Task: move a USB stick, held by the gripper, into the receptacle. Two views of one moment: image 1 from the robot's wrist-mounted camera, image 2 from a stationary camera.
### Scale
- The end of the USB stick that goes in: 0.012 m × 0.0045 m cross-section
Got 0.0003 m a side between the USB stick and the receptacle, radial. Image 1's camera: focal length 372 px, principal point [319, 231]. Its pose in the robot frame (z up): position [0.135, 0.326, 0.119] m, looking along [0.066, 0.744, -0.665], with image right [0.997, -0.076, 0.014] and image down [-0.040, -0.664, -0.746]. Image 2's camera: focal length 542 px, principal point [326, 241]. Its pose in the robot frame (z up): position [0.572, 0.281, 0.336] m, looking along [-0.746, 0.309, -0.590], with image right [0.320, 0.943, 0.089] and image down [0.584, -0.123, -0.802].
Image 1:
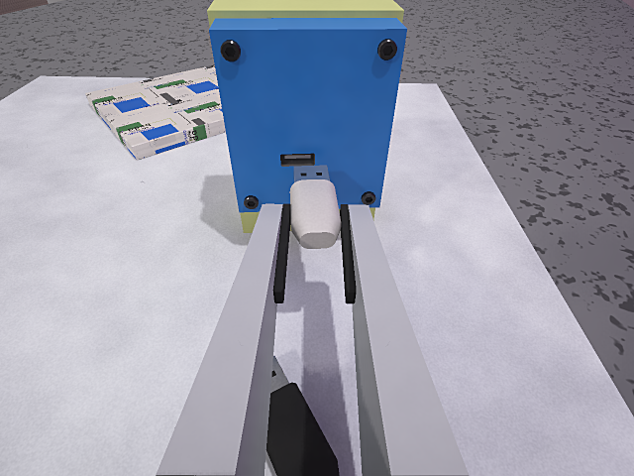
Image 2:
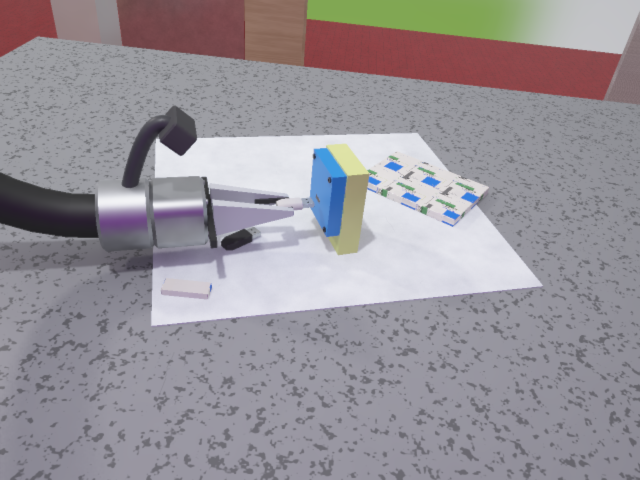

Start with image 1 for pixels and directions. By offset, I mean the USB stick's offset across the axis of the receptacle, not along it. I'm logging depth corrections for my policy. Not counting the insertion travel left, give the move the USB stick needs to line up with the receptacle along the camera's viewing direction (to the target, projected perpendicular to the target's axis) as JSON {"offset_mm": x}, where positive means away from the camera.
{"offset_mm": -1}
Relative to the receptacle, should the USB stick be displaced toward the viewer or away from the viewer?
Toward the viewer
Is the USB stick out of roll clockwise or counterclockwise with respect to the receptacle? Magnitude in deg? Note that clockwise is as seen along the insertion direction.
0.0°
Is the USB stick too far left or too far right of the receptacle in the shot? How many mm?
Right, 4 mm
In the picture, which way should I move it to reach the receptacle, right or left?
left
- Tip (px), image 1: [310, 170]
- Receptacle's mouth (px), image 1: [297, 160]
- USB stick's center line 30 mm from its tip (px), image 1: [316, 225]
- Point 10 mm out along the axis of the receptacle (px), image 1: [298, 175]
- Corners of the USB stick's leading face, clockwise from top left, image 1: [293, 165], [327, 164], [327, 175], [293, 176]
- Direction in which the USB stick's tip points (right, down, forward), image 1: [-0.08, -0.67, 0.74]
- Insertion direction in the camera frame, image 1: [-0.08, -0.66, 0.74]
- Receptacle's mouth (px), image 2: [317, 198]
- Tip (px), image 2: [312, 202]
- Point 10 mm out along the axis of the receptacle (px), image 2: [308, 199]
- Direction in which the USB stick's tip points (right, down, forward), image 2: [0.94, -0.12, 0.31]
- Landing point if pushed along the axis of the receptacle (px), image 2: [319, 201]
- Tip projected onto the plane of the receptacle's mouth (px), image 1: [309, 160]
